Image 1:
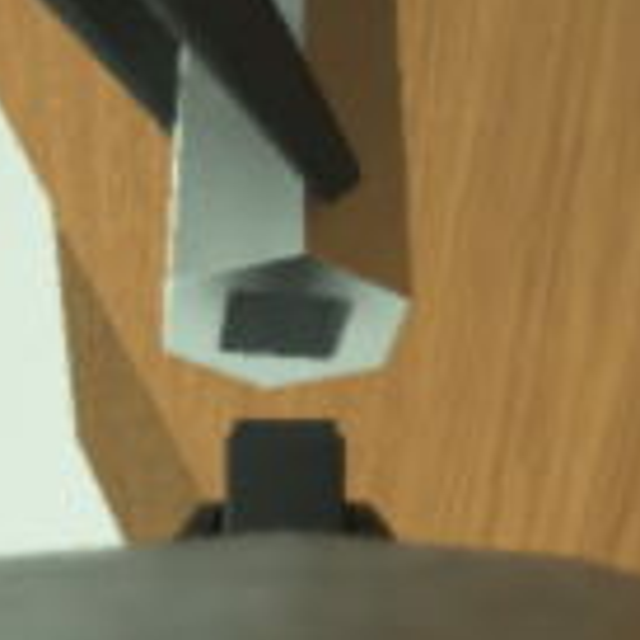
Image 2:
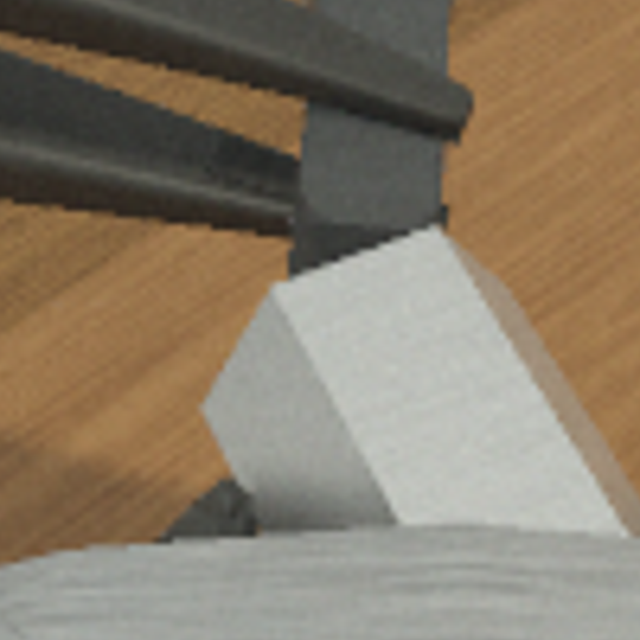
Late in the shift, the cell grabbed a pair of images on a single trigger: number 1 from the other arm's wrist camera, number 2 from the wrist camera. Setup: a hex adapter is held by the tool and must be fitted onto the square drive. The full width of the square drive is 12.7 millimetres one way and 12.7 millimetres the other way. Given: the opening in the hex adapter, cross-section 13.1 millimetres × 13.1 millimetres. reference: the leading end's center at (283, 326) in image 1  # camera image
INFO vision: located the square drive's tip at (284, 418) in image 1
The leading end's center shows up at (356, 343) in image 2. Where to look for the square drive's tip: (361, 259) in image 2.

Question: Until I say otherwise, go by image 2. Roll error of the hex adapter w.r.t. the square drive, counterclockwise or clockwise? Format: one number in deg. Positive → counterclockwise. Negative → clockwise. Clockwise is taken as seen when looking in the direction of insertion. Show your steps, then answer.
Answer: Across its leading end, its midline runs from (208, 401) to (497, 289)
Matched to the square drive, that would run from (208, 388) to (495, 302)
So it's rolled about 8° counterclockwise
So: 8
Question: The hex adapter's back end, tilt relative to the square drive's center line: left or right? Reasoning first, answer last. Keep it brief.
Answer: Leading end at (356, 343)
10 mm back along its center line: (406, 433)
If it were straight, that would be at (349, 438)
The difference has a component of 57.2 px right
At about 12.2 px/mm, that's 57.2 / 12.2 = 4.7 mm
Its back end leans asin(4.7 / 10) = 28° that way, so its leading end points left
So: Right
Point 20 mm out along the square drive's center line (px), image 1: (284, 230)
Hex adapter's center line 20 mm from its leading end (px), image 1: (284, 176)
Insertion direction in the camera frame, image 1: [0.00, 0.99, 0.12]
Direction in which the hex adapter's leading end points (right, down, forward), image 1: [-0.01, 0.93, -0.36]
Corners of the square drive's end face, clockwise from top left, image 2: (307, 212), (428, 226), (412, 303), (297, 291)
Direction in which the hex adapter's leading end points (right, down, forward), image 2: [-0.44, -0.80, 0.41]
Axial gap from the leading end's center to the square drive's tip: 9.8 mm
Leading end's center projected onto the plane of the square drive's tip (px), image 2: (362, 258)
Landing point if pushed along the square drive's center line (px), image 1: (283, 418)
